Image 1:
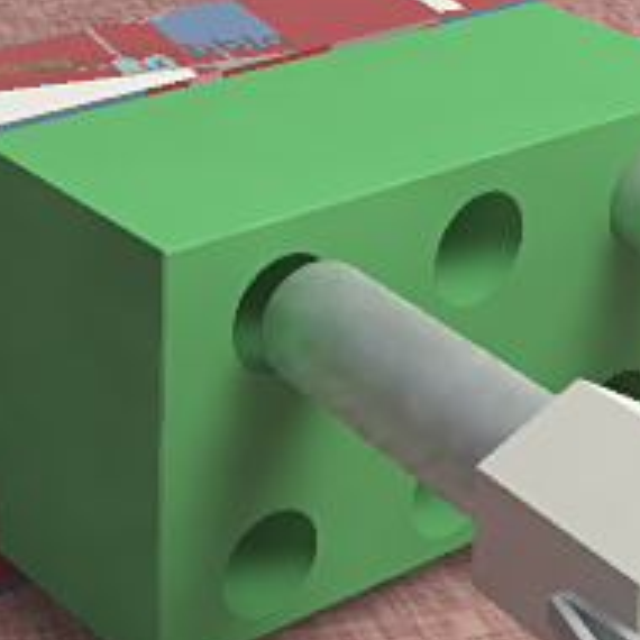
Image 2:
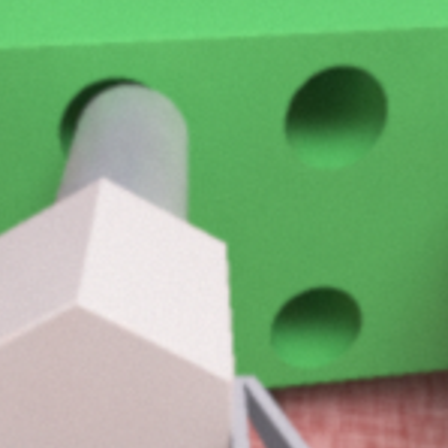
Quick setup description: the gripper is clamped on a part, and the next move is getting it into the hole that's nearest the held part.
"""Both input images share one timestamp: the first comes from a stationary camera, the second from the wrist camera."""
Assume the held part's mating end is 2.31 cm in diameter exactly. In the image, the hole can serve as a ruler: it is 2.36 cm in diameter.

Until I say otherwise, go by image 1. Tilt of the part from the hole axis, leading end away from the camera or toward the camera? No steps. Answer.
Away
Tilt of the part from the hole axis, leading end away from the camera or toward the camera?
Away
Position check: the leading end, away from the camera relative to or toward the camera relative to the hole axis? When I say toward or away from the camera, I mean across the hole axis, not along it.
Away
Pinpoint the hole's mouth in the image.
(283, 314)
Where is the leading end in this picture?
(312, 318)
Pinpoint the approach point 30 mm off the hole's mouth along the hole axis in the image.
(396, 381)
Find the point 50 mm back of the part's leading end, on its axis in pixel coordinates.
(466, 426)
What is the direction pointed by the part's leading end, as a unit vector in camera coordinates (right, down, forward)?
[-0.46, -0.39, 0.79]
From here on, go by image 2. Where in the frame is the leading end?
(132, 138)
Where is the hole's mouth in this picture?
(114, 131)
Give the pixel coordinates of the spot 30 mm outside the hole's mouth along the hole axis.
(136, 194)
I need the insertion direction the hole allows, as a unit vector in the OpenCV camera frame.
[-0.19, -0.57, 0.80]
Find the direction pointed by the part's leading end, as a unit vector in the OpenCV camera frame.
[0.00, -0.50, 0.87]
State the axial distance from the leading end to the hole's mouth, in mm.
4.2 mm
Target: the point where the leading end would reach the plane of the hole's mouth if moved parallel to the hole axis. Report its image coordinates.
(129, 130)
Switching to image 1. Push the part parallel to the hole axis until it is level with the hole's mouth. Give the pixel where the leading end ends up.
(297, 309)
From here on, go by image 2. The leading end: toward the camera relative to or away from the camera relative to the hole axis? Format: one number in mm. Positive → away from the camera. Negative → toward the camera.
+0.9
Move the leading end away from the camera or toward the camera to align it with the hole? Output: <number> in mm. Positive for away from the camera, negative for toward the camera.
-0.9
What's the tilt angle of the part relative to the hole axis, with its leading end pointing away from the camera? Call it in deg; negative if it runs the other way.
+9
